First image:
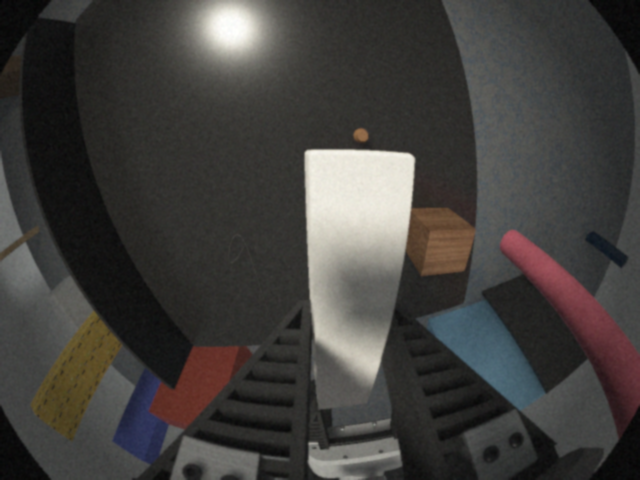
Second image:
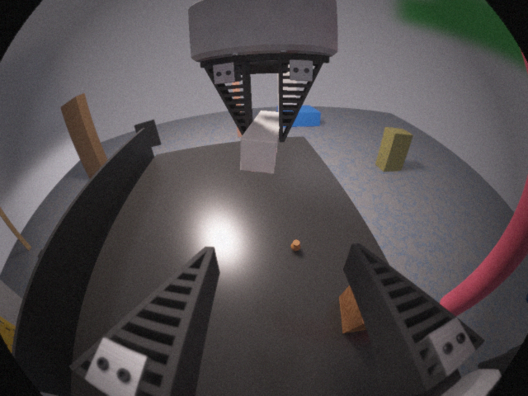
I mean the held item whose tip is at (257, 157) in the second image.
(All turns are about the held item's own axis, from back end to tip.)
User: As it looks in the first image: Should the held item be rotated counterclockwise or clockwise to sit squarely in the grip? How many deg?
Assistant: clockwise, 6°

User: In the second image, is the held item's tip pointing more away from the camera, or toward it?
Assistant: toward

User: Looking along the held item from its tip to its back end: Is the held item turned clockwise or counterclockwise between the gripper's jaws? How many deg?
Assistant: clockwise, 6°
